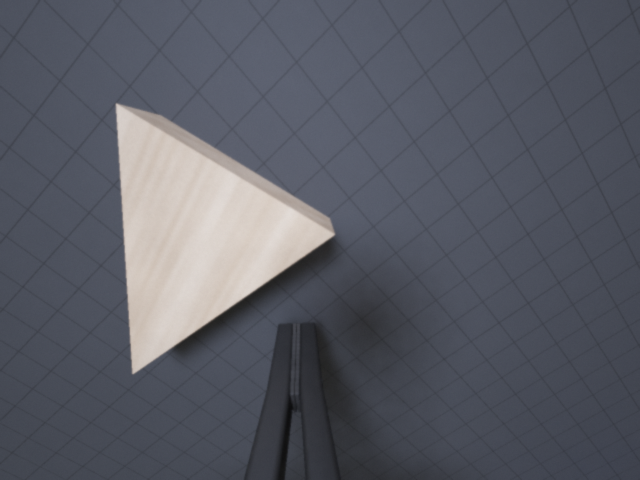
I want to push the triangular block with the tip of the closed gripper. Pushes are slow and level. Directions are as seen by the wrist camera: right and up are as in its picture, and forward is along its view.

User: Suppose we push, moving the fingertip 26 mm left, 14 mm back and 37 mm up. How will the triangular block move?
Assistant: It slides along with almost no turn.
